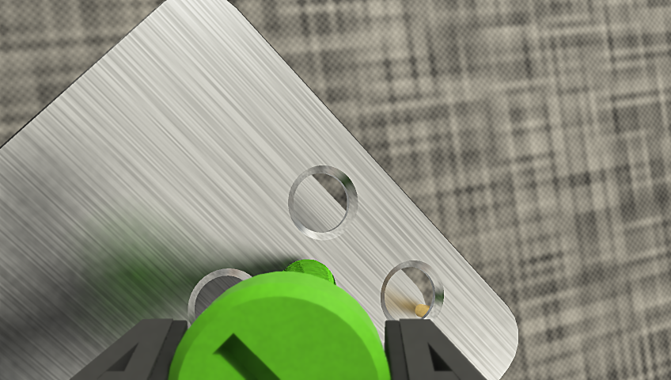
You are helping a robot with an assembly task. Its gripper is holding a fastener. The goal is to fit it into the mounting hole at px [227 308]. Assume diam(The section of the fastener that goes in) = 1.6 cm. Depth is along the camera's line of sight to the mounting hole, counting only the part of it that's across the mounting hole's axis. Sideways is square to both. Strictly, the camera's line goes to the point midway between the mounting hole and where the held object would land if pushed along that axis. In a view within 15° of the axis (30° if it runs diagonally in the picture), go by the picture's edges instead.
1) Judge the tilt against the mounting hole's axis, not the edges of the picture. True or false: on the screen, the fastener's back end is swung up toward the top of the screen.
False

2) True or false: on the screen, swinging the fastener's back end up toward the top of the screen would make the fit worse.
False

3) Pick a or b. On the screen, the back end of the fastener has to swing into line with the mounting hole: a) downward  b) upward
b

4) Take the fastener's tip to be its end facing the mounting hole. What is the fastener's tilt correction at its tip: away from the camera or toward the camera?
The tip needs 19° toward the camera.

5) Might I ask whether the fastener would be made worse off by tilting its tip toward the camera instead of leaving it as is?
No

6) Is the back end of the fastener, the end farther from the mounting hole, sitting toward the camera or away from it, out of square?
Toward the camera

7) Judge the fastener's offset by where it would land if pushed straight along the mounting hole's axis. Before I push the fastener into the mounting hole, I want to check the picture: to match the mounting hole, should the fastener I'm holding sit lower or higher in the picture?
lower

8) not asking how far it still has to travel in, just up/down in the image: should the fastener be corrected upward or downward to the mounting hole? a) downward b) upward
a

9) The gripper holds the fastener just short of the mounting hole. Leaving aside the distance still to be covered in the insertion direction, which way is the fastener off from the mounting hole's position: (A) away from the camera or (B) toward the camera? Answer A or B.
A

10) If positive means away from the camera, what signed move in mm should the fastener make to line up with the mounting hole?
-17.2 mm
